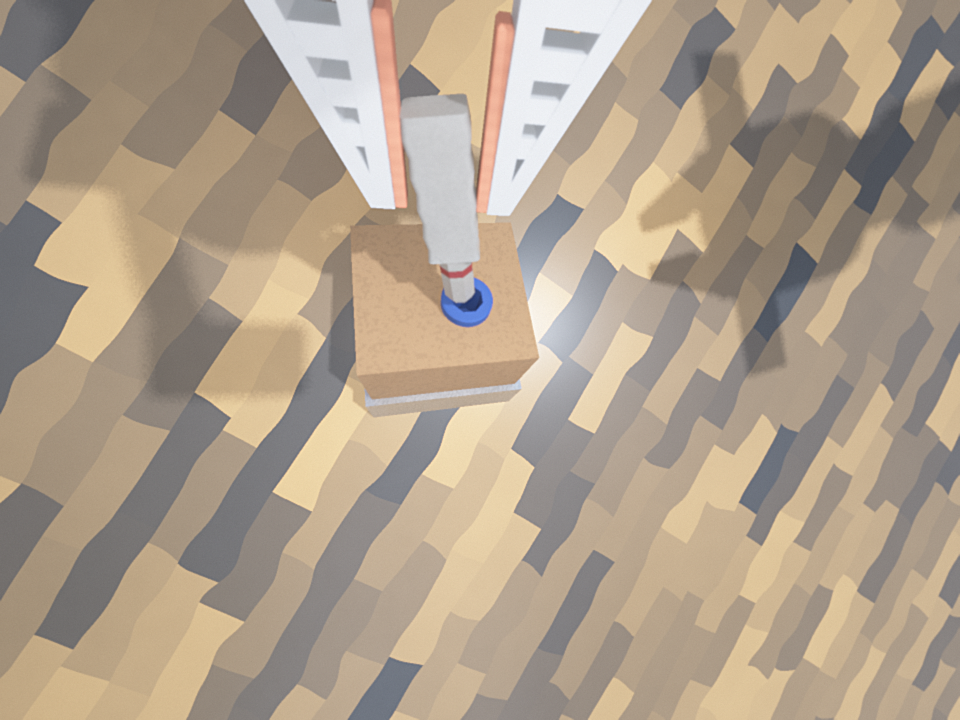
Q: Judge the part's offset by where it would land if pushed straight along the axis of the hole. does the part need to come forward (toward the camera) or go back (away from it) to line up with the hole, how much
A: back, 1.5 mm
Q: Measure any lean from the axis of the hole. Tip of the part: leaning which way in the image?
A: Right
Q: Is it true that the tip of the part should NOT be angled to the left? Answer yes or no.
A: no
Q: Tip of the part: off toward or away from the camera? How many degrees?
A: Toward, 12.2°
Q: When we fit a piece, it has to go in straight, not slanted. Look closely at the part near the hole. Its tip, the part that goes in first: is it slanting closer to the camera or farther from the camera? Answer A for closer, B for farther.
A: A
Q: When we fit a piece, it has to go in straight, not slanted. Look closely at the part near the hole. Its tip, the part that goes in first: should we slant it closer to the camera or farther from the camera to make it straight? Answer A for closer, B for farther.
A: B
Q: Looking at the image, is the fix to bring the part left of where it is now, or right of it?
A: The fix is to bring it right.
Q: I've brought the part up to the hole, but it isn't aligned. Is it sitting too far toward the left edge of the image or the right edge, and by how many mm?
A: The left edge, 2.0 mm
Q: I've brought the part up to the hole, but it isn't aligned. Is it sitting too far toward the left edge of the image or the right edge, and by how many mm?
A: The left edge, 2.0 mm
